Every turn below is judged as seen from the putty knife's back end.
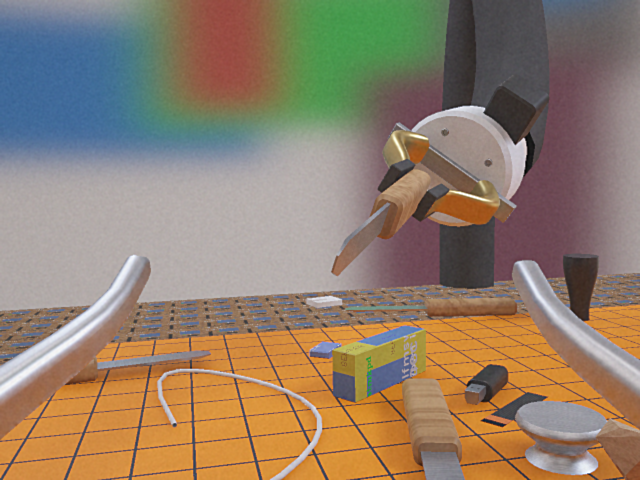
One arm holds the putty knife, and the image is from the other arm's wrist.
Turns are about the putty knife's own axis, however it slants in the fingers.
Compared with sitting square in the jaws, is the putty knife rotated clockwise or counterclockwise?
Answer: Clockwise
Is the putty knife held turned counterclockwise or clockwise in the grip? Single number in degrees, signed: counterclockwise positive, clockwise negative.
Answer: -14
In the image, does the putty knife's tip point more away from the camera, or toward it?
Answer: Toward
